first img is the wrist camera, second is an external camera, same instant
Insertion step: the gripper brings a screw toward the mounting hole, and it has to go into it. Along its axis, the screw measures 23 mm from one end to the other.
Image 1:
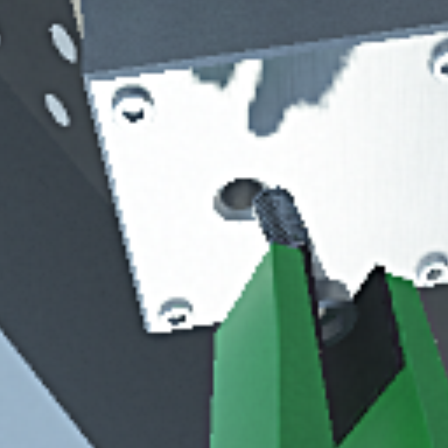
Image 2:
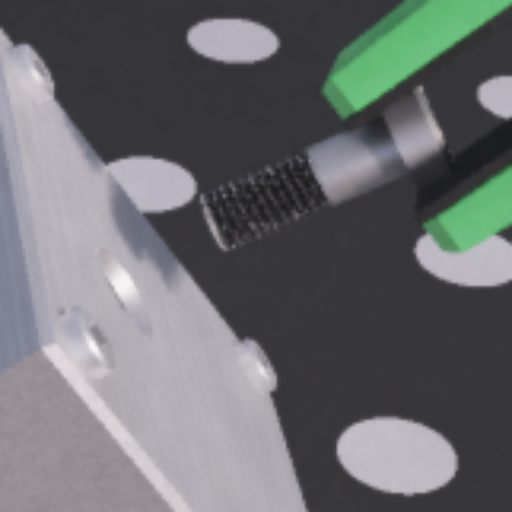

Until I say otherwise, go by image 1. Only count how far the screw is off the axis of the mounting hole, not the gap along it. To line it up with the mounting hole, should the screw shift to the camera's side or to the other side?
the other side
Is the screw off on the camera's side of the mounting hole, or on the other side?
the camera's side
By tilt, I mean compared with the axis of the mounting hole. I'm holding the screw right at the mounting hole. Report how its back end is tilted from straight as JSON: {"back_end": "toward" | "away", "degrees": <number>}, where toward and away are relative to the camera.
{"back_end": "away", "degrees": 2}
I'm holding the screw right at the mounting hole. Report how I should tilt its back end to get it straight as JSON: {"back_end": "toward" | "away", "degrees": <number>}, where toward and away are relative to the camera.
{"back_end": "toward", "degrees": 2}
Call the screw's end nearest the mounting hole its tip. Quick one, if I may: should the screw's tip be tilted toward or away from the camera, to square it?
Away
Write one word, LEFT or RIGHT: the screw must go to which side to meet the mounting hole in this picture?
LEFT
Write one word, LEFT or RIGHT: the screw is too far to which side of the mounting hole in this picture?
RIGHT
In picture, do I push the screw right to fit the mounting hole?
No
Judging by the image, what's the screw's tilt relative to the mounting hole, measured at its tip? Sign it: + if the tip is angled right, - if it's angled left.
-7°
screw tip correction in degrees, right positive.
7
